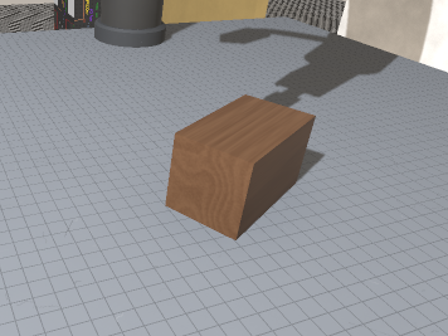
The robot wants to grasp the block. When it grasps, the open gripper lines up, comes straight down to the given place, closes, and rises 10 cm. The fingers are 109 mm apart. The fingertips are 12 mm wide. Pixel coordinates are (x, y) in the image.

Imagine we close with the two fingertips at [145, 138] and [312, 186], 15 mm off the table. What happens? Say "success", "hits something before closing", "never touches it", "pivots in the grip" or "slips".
success
